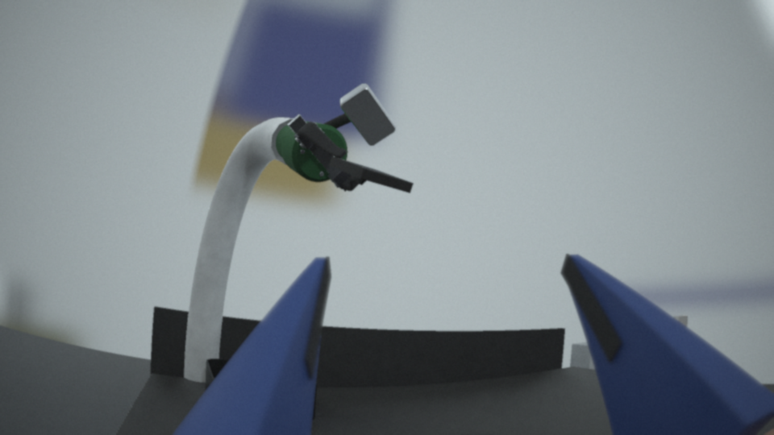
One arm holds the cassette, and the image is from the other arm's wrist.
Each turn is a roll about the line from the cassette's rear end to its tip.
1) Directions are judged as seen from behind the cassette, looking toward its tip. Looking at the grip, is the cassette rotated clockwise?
Yes
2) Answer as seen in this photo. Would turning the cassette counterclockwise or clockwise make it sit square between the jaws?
Clockwise
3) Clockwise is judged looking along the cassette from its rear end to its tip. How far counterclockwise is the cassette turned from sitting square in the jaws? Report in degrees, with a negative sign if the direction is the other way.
-32
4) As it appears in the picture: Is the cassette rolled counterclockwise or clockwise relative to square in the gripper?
Counterclockwise
